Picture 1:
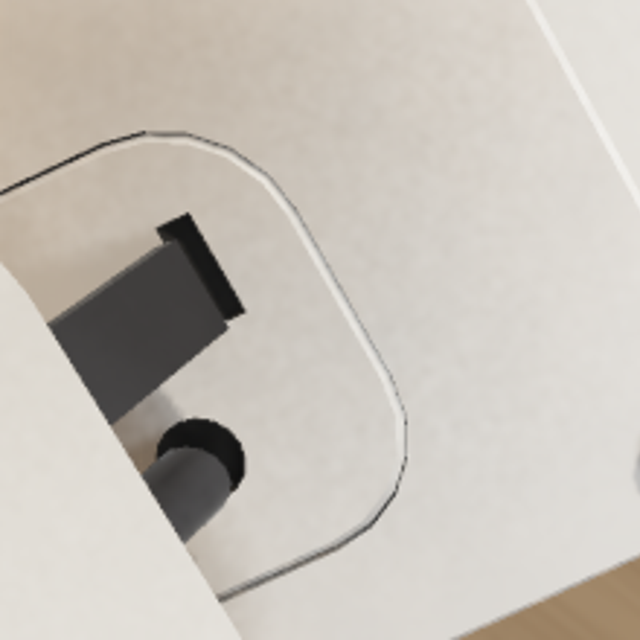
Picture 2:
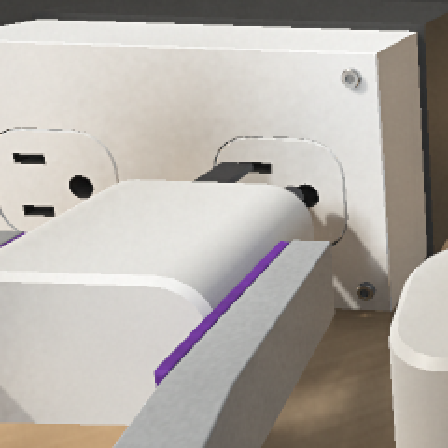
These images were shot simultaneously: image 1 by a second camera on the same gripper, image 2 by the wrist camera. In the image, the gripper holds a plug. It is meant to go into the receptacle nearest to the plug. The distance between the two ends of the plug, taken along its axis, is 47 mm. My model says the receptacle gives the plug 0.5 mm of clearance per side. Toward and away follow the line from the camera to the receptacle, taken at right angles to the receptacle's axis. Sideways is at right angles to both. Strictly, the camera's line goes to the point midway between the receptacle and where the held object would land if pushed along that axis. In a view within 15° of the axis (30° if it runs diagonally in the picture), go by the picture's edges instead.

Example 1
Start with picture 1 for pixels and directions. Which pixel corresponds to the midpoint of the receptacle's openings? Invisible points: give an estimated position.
[154, 381]
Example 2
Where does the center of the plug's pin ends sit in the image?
[145, 398]
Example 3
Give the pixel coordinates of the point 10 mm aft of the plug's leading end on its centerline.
[45, 480]
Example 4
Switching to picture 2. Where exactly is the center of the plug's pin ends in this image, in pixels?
[265, 193]
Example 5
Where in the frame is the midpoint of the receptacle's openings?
[280, 195]
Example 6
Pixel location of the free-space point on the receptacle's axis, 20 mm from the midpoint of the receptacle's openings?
[218, 243]
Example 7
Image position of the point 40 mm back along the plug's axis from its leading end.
[115, 320]
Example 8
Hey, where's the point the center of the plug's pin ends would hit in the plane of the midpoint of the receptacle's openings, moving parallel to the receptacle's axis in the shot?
[279, 182]
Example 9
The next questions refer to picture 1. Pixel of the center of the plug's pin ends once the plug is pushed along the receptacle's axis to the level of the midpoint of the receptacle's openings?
[195, 363]
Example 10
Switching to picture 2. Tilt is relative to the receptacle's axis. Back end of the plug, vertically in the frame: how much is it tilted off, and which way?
2°, down
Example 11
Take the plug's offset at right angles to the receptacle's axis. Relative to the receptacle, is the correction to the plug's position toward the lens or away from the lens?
Away from the lens
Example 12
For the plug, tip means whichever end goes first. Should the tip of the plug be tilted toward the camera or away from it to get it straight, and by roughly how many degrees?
Toward the camera, 3°
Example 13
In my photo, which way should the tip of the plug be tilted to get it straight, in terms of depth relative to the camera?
Toward the camera
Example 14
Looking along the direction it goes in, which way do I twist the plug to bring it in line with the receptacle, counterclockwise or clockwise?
Twist it 2° counterclockwise.
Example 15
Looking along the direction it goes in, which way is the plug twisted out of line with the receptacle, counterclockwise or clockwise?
It's twisted 2° clockwise out of line.
